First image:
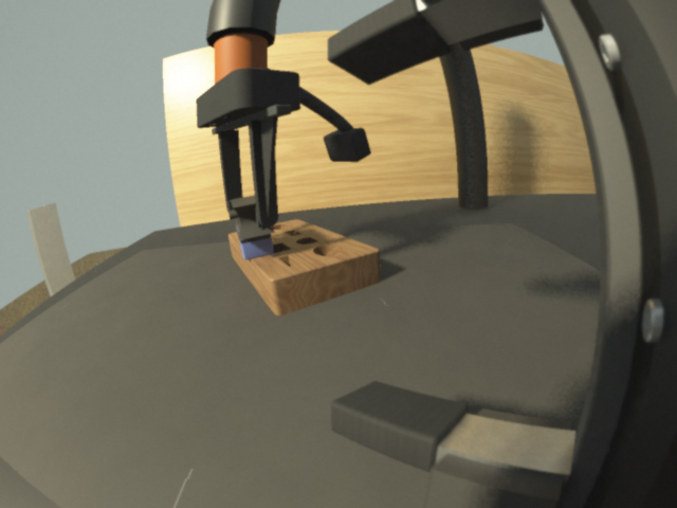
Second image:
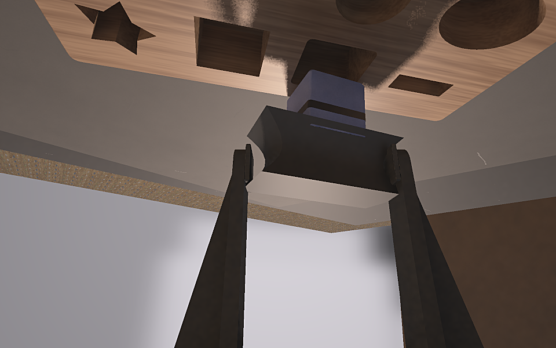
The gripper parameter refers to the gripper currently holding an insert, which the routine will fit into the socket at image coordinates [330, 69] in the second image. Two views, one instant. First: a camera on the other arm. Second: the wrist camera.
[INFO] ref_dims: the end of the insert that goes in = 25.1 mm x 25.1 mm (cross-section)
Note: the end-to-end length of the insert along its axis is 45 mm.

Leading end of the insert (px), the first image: [257, 253]
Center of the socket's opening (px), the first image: [272, 249]
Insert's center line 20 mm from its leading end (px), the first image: [253, 230]
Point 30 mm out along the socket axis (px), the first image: [267, 215]
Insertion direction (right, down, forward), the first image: [0.08, 0.94, 0.32]
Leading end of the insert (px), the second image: [323, 92]
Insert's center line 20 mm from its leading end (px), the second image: [323, 133]
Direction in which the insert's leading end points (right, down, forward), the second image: [0.06, -0.95, 0.31]
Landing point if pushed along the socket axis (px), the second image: [323, 91]
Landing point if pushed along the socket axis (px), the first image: [257, 253]
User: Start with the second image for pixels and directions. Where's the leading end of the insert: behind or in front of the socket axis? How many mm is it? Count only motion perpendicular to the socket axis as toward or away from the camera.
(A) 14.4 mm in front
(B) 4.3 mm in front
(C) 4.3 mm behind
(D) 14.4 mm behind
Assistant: D
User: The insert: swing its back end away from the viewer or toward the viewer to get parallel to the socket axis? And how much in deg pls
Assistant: Toward, 1 degree
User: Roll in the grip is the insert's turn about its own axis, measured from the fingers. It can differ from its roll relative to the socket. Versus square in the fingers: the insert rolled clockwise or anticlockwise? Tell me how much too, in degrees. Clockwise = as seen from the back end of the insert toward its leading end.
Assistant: Clockwise, 20 degrees
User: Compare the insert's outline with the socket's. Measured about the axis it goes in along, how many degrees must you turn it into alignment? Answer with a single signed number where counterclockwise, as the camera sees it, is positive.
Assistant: +8 degrees
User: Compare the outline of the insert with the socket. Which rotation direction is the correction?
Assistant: Counterclockwise
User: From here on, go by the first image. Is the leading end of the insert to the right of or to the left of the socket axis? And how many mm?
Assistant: Left, 13.5 mm
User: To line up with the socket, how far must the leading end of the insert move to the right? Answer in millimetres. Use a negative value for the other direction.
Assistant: +13.5
